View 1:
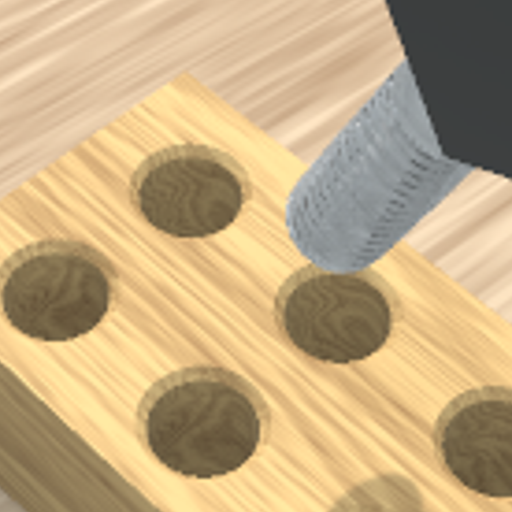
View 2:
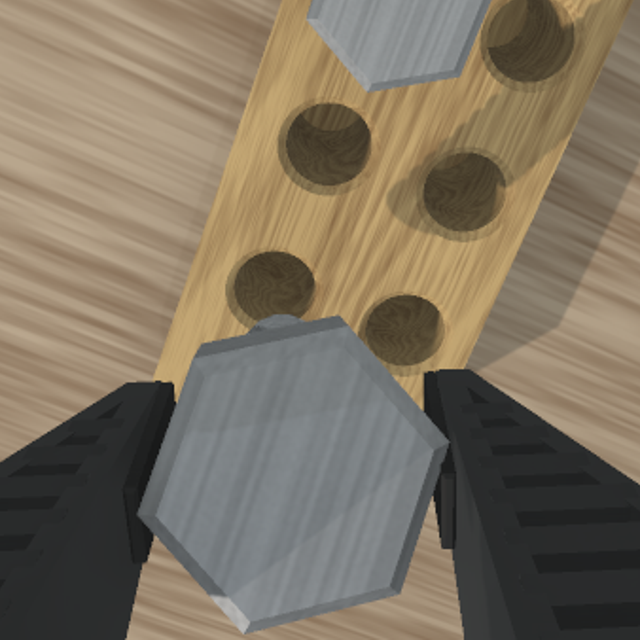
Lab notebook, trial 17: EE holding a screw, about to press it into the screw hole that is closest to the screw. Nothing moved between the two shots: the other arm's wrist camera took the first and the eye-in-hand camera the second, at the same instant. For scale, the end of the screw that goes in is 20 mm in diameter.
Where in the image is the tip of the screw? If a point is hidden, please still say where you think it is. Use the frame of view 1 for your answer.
(335, 223)
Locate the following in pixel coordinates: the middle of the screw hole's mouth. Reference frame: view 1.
(338, 311)
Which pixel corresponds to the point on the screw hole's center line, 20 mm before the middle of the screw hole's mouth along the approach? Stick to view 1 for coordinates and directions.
(347, 248)
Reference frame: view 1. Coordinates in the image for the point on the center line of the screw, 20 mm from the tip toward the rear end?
(380, 176)
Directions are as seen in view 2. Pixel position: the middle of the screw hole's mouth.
(274, 292)
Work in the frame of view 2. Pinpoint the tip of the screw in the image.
(282, 358)
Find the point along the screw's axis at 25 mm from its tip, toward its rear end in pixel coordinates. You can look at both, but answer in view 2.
(284, 377)
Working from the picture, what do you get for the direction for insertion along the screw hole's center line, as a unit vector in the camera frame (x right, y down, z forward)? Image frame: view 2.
[-0.04, -0.31, 0.95]
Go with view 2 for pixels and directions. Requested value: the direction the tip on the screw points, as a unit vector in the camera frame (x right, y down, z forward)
[-0.13, 0.05, 0.99]
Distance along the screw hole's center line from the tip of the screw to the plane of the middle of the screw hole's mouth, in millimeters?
30.8 mm
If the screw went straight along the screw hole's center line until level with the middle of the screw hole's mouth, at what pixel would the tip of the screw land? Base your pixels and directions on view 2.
(289, 297)
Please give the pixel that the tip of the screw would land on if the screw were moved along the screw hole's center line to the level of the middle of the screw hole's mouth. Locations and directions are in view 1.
(323, 323)
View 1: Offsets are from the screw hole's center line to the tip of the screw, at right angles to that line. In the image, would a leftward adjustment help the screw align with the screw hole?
No
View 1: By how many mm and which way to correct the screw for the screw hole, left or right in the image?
2.6 mm right
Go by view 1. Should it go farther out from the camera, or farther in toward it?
Farther out from the camera, 3.1 mm.
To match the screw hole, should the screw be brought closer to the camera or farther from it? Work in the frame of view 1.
Farther
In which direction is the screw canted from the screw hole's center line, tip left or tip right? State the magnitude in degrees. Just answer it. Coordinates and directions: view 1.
19° left
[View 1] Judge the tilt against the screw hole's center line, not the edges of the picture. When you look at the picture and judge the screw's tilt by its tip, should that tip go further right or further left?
The tip should go further right.
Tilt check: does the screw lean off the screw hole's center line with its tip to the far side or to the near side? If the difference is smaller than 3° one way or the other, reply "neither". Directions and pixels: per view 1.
Far side
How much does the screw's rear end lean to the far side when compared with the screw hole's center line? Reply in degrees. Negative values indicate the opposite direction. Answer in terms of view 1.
-11
